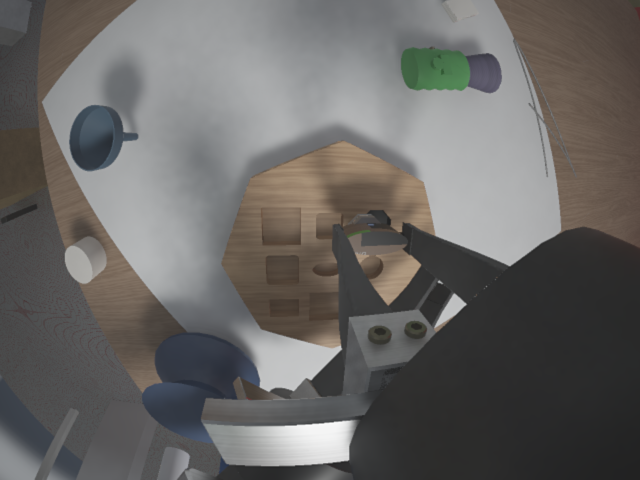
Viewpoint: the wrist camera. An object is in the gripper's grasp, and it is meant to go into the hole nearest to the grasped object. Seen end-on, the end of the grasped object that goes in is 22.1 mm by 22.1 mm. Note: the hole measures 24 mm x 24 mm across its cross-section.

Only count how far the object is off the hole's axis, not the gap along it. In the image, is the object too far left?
Yes
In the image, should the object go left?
No
